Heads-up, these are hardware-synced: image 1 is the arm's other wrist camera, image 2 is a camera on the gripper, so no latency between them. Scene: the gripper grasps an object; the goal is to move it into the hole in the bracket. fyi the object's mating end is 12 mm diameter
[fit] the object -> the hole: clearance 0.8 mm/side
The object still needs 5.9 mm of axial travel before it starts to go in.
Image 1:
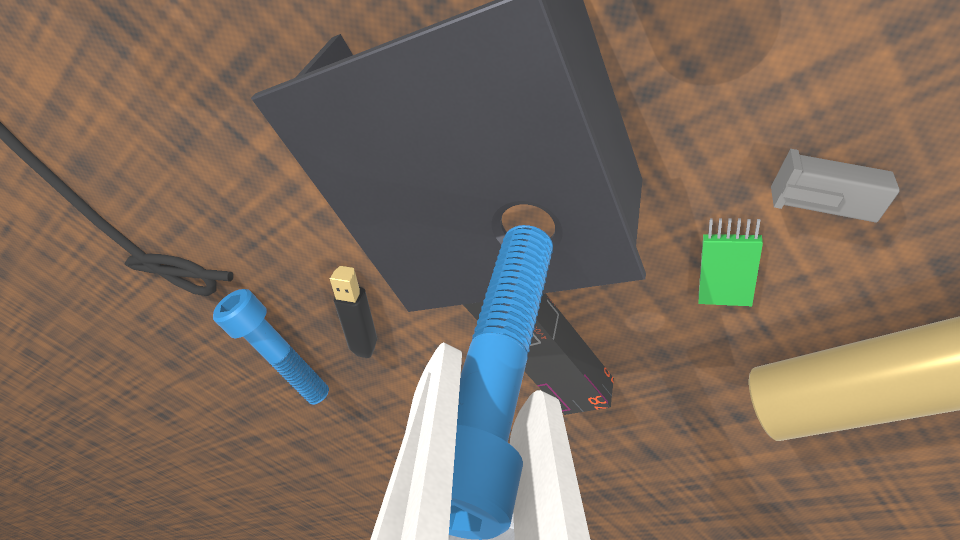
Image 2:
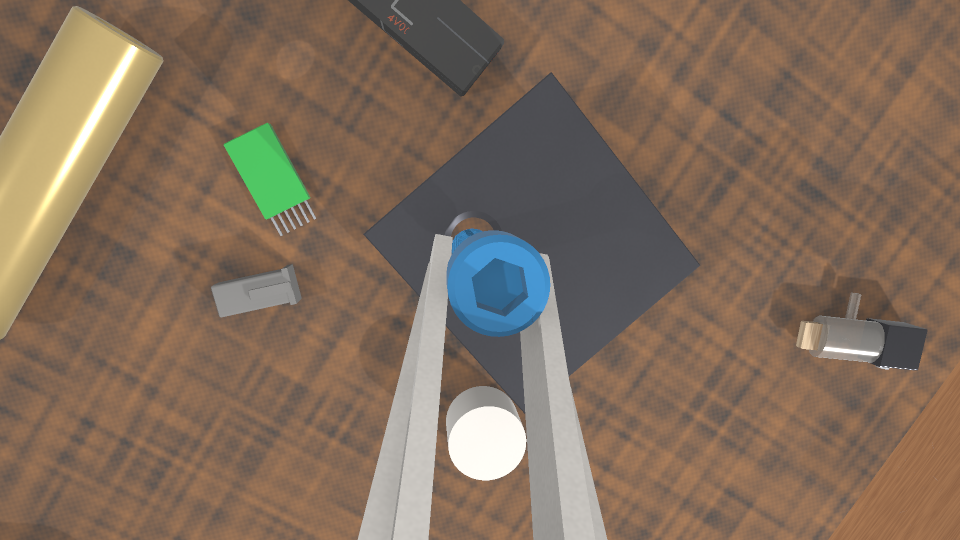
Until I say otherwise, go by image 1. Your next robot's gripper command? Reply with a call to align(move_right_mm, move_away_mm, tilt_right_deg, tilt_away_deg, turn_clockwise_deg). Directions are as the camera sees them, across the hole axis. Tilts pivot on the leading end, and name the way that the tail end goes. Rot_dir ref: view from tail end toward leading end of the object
align(-1.3, 1.5, 0, -1, 0)
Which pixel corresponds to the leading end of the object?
(528, 242)
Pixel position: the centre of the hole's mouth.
(526, 229)
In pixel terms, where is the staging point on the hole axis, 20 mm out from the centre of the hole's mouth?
(509, 289)
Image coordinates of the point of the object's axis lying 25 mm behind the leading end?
(506, 325)
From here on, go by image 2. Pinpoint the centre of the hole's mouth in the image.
(473, 240)
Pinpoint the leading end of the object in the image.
(471, 248)
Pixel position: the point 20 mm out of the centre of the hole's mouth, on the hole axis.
(480, 248)
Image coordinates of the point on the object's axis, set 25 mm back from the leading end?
(479, 259)
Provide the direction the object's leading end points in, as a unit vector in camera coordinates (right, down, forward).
[-0.10, -0.15, 0.98]
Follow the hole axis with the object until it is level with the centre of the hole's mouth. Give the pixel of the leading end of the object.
(470, 246)
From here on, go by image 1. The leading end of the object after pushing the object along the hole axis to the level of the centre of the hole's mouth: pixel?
(533, 226)
